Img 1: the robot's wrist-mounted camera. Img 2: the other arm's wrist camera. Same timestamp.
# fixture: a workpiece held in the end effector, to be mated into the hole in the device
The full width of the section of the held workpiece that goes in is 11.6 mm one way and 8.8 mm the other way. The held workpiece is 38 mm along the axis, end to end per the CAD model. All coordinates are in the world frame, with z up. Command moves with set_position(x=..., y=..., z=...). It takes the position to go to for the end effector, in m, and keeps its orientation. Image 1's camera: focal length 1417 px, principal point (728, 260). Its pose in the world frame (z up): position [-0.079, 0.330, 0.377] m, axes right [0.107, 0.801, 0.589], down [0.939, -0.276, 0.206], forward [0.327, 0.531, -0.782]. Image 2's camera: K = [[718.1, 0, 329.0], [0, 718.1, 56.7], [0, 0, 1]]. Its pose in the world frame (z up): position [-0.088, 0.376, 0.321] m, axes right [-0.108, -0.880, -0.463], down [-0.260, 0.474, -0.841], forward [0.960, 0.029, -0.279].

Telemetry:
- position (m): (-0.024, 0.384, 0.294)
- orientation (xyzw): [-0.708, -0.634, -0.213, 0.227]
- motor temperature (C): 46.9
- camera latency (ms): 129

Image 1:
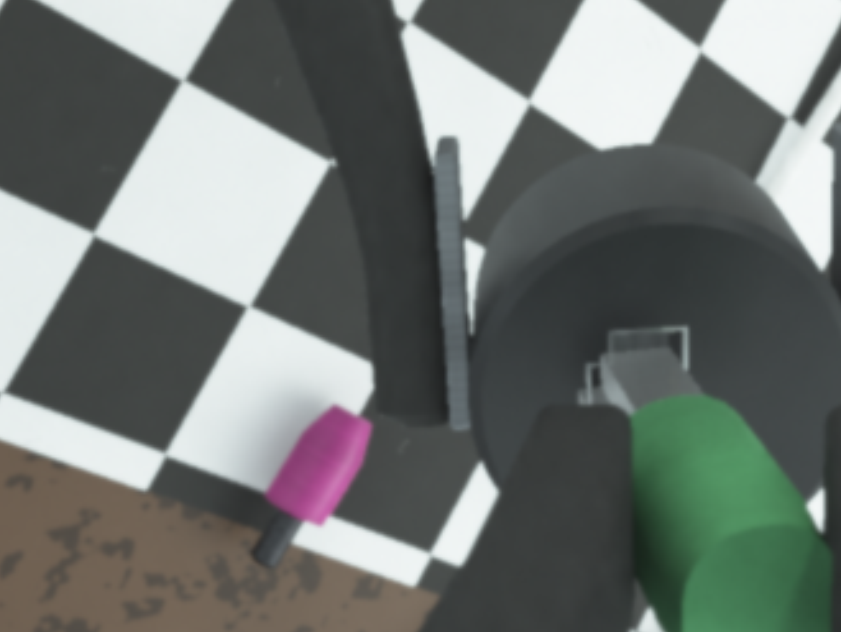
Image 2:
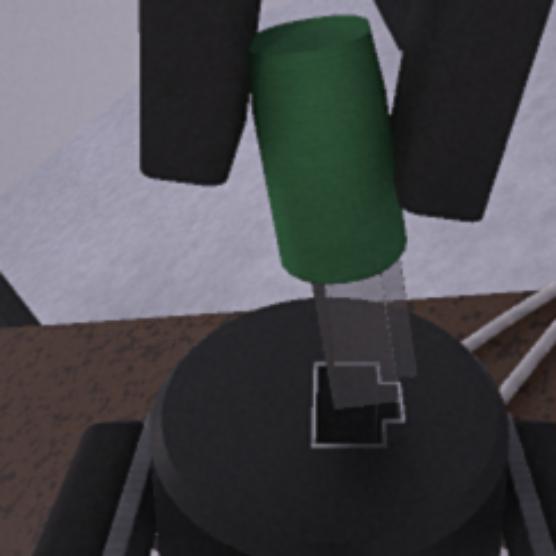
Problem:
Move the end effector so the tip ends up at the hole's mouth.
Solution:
set_position(x=-0.023, y=0.388, z=0.291)
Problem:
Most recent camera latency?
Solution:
129 ms
